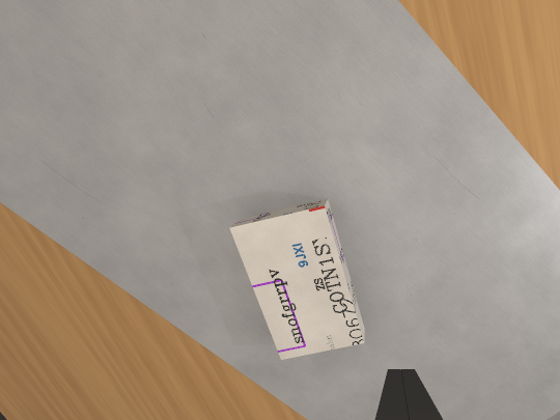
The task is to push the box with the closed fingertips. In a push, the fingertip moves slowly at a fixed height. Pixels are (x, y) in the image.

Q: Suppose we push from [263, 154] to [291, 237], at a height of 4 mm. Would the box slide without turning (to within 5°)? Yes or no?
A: Yes
